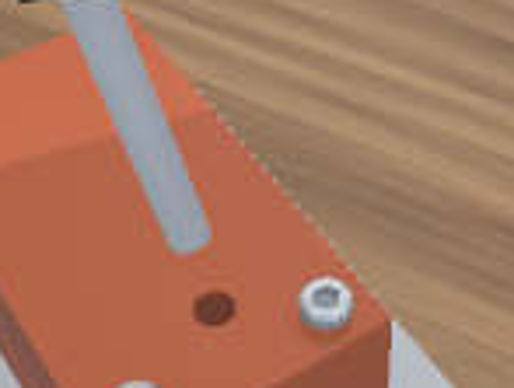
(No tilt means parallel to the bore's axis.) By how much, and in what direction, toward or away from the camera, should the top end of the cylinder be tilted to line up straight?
5° toward the camera
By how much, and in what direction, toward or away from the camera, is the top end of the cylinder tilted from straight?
5° away from the camera
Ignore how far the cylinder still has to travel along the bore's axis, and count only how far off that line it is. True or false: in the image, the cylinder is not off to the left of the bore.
False
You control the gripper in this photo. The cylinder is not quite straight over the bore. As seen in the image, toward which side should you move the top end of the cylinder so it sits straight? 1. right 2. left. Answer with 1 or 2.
1
